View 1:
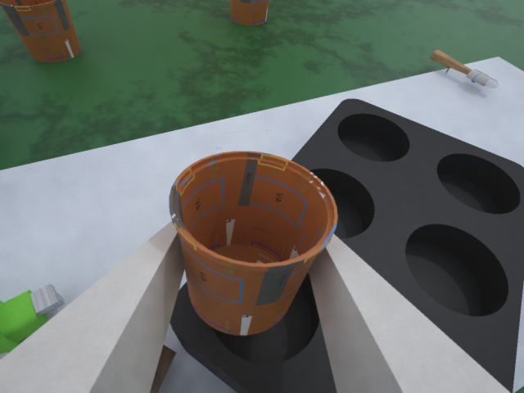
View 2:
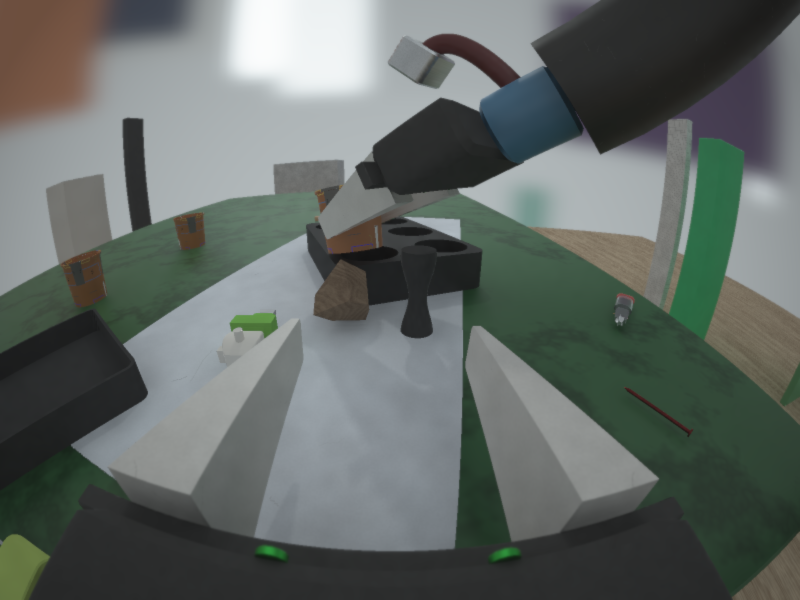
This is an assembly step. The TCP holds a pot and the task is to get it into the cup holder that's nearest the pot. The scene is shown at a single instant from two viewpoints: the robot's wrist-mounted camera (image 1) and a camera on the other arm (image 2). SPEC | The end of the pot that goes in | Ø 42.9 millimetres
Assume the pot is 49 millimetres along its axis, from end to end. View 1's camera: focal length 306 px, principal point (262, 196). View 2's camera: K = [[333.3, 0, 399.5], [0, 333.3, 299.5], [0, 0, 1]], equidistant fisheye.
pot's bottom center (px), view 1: (241, 284)
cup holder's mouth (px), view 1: (265, 301)
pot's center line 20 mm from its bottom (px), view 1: (246, 254)
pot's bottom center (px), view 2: (355, 249)
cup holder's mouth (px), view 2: (369, 252)
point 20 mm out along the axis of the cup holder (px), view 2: (368, 228)
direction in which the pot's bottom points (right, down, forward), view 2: [0.11, 0.96, 0.24]
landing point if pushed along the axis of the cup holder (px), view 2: (355, 254)
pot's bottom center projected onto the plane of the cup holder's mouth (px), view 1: (241, 288)
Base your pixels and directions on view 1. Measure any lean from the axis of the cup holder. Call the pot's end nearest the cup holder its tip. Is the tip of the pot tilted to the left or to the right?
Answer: The tip is tilted to the left.
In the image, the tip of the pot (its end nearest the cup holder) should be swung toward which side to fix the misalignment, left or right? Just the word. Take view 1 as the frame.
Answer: right
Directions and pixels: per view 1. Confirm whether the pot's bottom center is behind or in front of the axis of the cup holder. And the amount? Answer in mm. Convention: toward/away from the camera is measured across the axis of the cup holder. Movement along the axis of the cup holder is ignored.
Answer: 4 mm behind
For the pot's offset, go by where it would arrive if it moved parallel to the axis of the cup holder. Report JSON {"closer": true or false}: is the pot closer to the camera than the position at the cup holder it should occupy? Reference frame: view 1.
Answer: {"closer": false}
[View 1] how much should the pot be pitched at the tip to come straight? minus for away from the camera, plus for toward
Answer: -11°
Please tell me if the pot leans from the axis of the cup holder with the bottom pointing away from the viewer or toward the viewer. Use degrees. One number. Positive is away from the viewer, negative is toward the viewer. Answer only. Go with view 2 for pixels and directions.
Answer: -10
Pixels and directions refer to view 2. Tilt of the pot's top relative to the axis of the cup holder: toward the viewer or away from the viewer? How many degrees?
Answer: 10 degrees away
